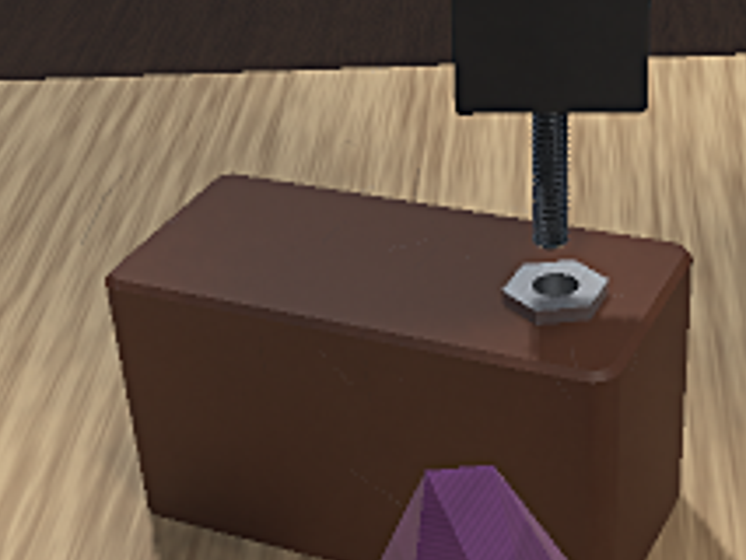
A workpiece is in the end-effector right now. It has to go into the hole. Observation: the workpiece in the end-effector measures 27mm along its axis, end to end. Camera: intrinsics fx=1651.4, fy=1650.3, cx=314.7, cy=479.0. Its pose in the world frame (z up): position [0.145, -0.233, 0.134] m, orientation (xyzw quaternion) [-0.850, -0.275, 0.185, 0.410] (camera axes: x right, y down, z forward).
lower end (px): (550, 241)
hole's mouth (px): (555, 285)
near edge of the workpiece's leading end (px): (550, 250)
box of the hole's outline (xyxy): [531, 273, 579, 297]
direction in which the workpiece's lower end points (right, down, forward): [0.09, 0.80, 0.60]
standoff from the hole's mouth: 5.9 mm
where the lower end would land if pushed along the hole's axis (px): (550, 288)

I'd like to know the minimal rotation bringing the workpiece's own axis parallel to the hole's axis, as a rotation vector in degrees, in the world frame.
[0, 0, 0]

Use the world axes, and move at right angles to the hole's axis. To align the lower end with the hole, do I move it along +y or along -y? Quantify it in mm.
+y, 0.8 mm

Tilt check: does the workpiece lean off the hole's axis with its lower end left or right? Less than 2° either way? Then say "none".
none

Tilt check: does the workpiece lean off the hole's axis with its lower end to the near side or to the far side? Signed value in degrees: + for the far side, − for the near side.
0

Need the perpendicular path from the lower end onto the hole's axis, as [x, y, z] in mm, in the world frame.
[0.1, 0.8, 0.0]
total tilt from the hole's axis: 0°
